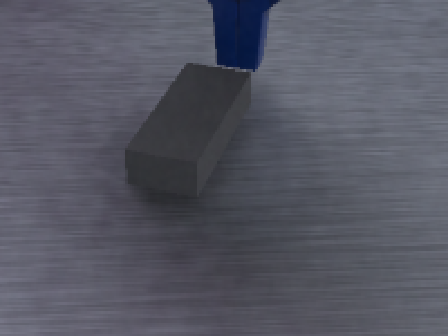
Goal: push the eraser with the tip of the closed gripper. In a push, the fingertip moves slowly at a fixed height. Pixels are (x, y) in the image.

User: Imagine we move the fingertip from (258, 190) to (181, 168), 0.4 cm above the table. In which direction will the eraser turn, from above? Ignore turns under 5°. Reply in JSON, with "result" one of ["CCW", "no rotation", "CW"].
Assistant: {"result": "CW"}

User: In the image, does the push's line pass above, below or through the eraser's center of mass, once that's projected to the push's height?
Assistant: Below it

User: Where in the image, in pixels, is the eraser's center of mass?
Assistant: (191, 125)

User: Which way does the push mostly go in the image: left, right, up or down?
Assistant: left
